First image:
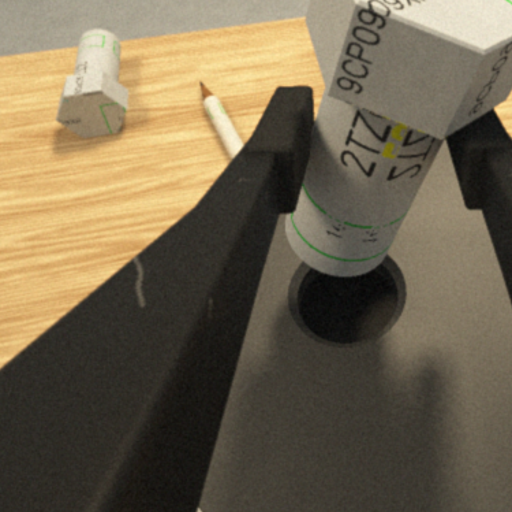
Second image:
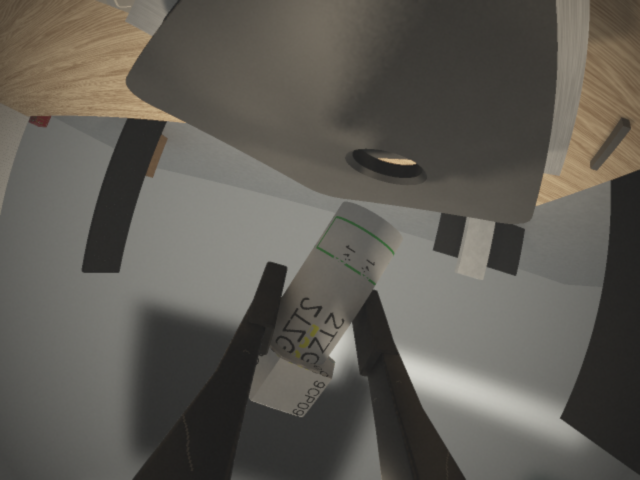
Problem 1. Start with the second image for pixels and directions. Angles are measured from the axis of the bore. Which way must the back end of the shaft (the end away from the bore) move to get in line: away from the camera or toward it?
Away from the camera

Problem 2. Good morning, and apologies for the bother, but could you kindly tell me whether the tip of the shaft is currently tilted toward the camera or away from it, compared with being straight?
Away

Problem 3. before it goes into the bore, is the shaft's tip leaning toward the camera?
no

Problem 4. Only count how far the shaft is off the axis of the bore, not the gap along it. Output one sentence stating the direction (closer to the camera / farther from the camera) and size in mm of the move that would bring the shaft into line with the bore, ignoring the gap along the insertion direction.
Move it 4.9 mm closer to the camera.

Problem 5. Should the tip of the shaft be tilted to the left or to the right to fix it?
The tip should be tilted to the left.

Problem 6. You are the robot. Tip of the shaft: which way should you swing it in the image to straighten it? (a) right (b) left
b

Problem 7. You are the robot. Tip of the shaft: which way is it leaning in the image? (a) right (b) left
a
